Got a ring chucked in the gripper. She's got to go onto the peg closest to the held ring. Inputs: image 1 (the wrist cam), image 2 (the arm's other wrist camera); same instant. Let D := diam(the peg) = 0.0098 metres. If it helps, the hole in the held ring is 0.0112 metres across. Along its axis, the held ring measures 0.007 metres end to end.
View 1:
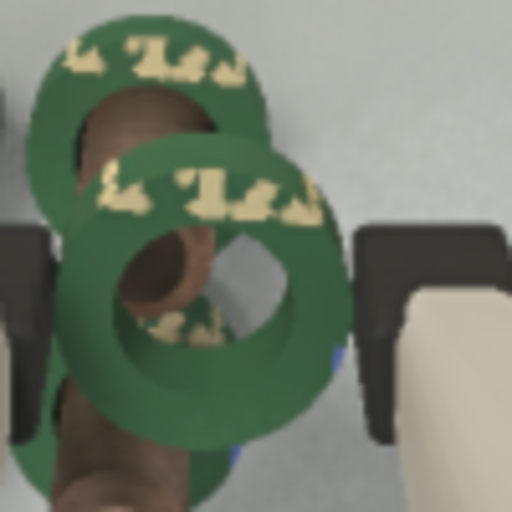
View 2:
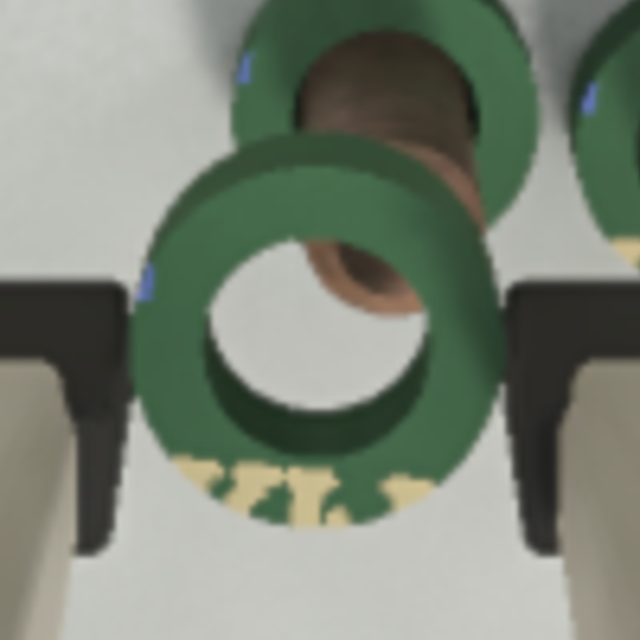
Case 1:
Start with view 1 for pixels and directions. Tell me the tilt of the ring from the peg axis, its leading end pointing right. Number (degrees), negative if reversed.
-1
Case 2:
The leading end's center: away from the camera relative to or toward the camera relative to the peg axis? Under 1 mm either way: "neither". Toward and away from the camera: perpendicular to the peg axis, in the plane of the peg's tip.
toward
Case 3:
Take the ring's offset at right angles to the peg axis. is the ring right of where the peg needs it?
yes
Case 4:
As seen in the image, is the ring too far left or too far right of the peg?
Too far right
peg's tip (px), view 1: (141, 260)
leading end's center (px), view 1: (201, 266)
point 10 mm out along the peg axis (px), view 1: (137, 320)
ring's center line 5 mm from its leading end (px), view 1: (202, 299)
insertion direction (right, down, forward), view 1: [0.00, -0.16, 0.99]
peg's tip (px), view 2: (394, 241)
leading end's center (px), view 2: (318, 303)
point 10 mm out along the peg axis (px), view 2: (399, 311)
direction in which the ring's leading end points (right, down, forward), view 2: [0.01, -0.12, 0.99]
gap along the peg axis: 5.0 mm
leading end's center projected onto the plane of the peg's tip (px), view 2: (318, 269)
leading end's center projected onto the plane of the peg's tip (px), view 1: (201, 238)
